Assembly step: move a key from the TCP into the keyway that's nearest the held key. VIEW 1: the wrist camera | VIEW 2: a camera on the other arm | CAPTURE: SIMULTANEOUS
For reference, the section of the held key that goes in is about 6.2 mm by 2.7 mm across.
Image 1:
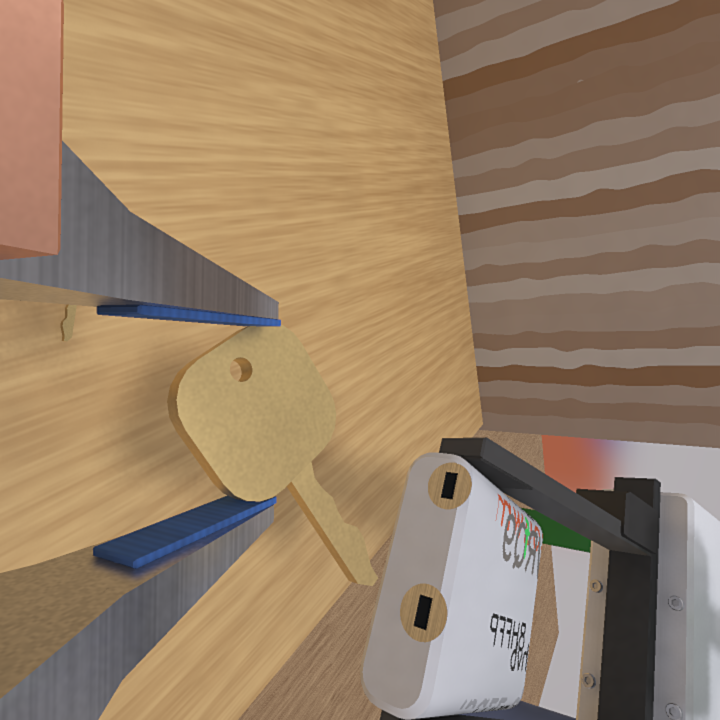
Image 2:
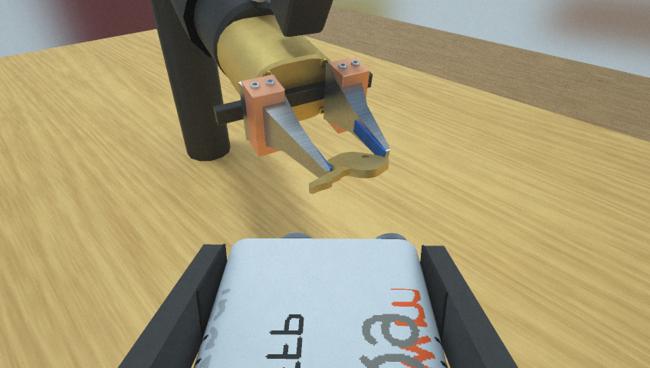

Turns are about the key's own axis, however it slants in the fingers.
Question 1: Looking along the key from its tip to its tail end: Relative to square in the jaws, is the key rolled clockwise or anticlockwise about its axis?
Clockwise
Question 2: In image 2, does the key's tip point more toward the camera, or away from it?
Toward
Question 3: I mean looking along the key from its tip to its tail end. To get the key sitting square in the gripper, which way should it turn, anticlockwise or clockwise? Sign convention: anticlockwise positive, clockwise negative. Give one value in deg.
18
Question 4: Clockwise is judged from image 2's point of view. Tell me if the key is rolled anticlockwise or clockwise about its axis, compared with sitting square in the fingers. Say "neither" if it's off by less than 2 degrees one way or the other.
Clockwise
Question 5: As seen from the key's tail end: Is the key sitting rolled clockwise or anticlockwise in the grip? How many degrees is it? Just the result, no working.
Anticlockwise, 18 degrees
